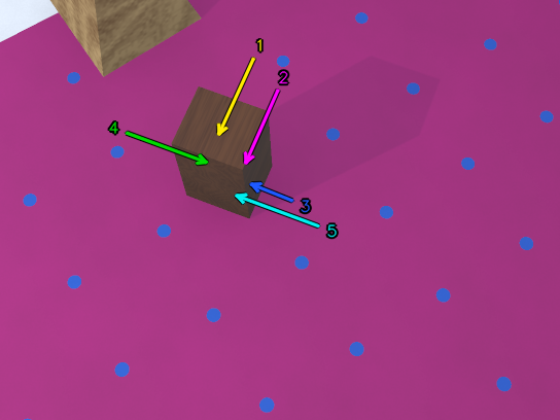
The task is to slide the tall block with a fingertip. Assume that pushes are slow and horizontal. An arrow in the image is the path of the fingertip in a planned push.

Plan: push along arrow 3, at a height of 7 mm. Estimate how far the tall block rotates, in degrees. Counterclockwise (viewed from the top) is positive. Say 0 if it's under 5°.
0
